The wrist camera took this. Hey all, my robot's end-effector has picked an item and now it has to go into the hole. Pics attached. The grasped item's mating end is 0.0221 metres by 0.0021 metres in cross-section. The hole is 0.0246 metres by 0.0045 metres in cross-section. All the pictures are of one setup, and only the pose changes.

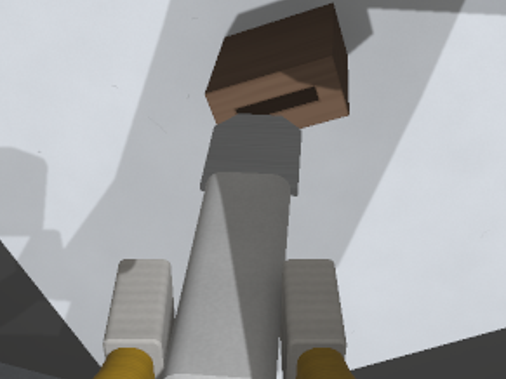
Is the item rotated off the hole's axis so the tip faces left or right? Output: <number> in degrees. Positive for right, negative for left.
-1
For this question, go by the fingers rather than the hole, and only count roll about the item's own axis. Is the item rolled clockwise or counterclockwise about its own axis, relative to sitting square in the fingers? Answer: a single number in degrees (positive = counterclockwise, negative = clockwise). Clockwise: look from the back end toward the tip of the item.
0
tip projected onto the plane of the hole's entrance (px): [267, 76]

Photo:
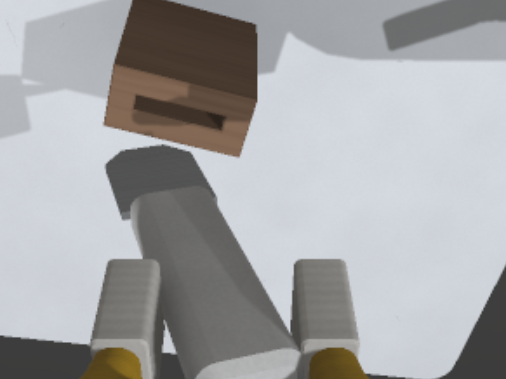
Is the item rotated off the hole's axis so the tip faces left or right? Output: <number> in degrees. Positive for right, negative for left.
-15
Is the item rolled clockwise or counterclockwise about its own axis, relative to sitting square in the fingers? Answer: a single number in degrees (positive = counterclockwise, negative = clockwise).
1
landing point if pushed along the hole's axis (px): [147, 125]

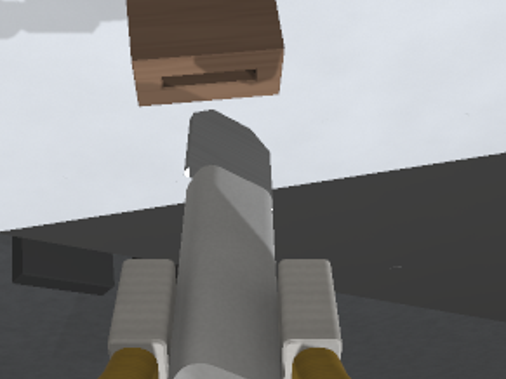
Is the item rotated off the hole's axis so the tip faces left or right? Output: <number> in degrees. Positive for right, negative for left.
5
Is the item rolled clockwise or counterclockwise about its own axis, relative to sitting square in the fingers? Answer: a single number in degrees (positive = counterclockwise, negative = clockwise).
-30
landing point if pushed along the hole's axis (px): [225, 84]
